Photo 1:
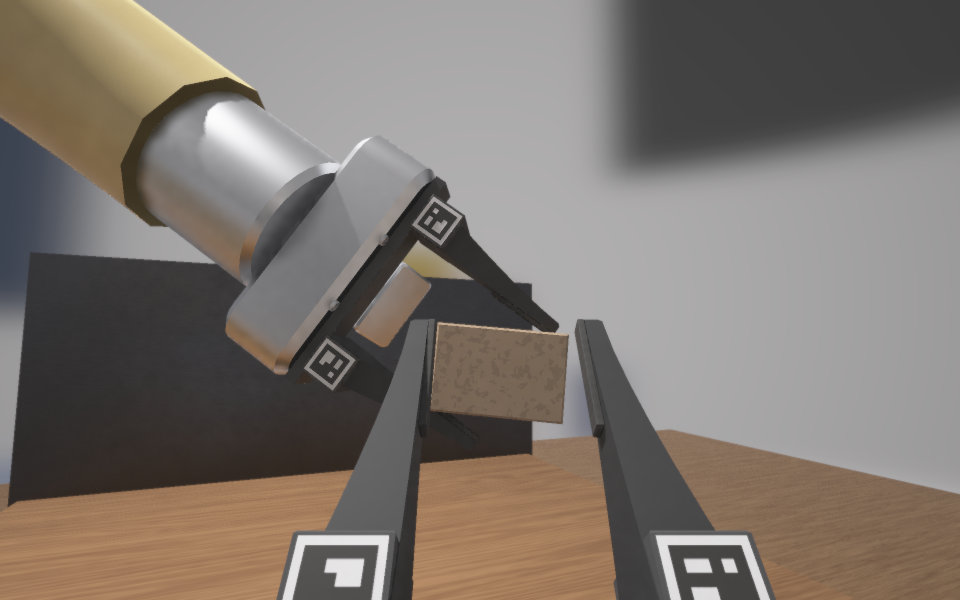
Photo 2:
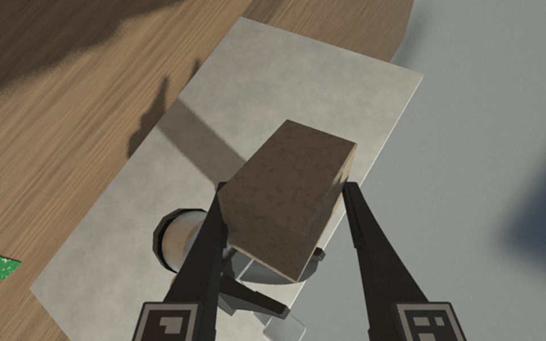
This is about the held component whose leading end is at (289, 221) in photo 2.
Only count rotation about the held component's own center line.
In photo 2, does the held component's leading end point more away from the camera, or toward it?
Away
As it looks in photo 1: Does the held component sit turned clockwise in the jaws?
No
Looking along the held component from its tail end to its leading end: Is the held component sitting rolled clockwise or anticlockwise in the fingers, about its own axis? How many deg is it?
Clockwise, 31°
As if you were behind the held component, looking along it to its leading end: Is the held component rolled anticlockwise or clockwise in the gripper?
Clockwise
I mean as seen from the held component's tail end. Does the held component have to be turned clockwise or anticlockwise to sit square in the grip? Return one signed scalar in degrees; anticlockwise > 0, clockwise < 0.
+31
